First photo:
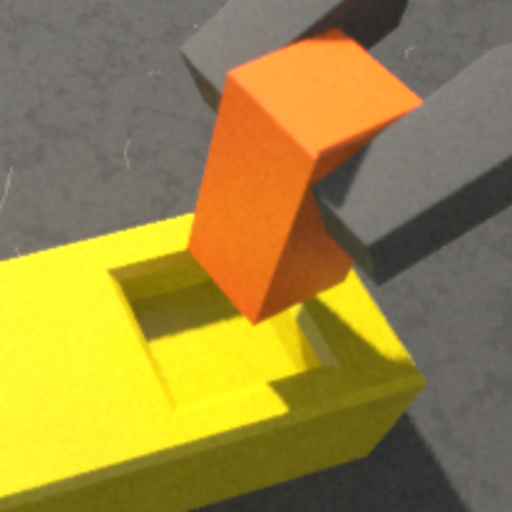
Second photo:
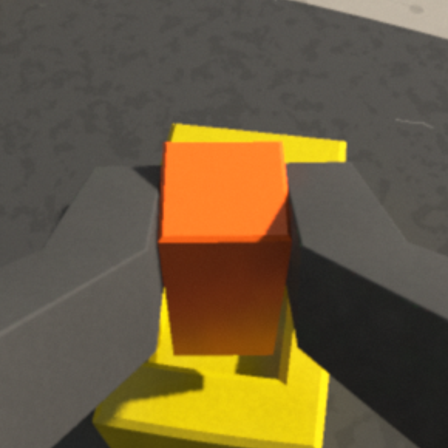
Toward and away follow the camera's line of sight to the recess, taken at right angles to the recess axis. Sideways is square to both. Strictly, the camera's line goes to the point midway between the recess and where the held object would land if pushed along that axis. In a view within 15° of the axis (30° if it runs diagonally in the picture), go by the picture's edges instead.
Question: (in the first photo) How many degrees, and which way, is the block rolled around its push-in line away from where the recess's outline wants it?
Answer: 10° counterclockwise.
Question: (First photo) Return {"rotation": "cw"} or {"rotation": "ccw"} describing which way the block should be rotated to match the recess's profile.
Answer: {"rotation": "cw"}
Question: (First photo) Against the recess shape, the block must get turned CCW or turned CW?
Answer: CW
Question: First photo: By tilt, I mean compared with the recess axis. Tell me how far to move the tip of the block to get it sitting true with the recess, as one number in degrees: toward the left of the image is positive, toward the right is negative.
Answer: 3°
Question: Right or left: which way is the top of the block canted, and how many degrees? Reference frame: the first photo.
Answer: Left, 3 degrees
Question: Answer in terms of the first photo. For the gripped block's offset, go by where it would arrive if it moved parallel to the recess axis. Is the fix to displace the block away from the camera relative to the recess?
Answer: No
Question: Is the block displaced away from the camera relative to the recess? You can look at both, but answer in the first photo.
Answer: Yes
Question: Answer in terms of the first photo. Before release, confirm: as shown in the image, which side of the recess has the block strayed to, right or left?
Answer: Right
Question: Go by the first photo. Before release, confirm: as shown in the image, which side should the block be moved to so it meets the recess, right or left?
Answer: Left
